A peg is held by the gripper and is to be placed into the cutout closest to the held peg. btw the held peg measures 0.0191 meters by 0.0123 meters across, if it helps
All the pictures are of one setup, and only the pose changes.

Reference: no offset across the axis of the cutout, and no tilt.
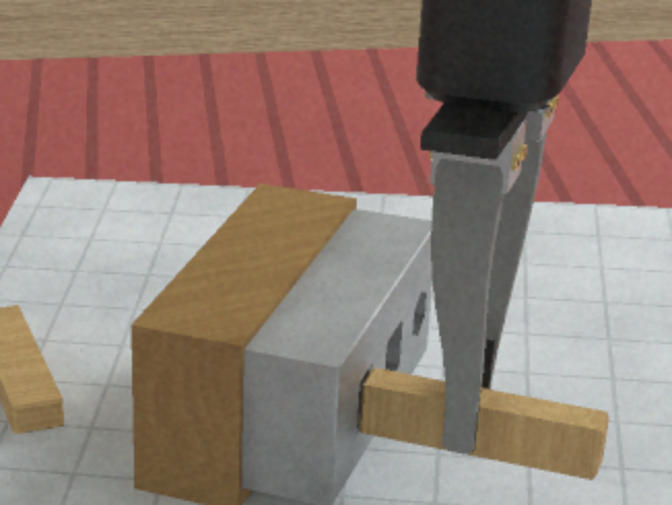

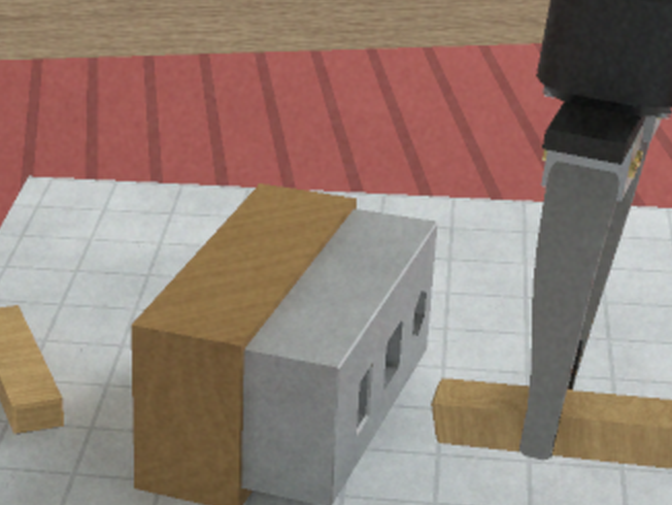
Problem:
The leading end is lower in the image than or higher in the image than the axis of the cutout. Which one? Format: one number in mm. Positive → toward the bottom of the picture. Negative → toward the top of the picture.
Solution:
-1.2
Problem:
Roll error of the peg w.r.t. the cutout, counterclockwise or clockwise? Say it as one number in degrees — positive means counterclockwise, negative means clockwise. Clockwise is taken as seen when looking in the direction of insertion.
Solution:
+16.6

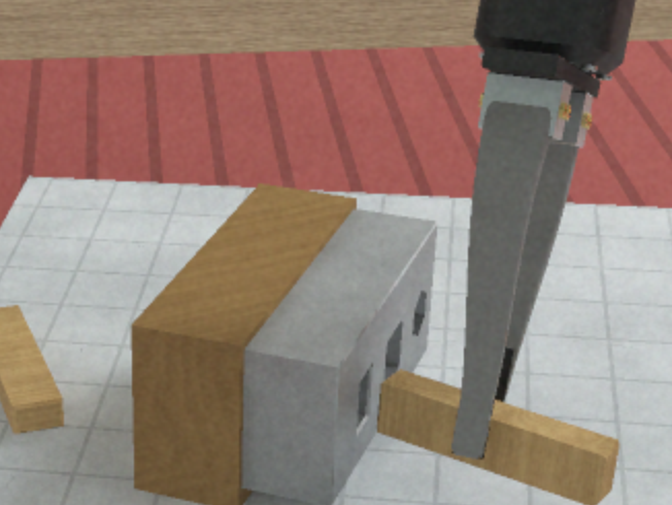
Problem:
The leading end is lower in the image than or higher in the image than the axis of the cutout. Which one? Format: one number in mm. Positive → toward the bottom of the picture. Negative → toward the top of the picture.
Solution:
-1.4
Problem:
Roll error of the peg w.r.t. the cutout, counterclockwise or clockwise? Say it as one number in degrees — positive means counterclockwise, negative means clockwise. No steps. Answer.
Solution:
-2.6
